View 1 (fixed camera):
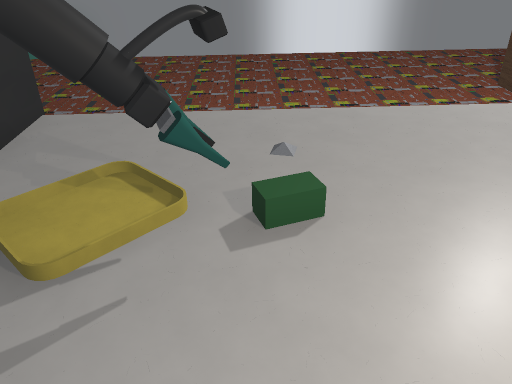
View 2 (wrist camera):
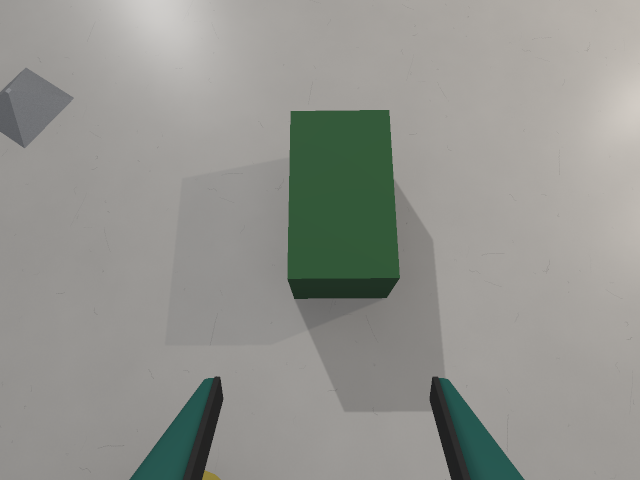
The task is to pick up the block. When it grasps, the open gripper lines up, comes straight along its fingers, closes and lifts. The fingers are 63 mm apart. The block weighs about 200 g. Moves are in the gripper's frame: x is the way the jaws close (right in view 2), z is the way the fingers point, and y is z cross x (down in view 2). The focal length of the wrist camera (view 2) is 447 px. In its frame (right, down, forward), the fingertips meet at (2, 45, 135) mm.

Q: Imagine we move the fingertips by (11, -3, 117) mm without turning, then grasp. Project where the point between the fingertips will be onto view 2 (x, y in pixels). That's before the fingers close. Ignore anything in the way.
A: (346, 221)

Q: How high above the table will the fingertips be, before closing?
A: 25 mm

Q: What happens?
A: It's held firmly, and lifts cleanly.
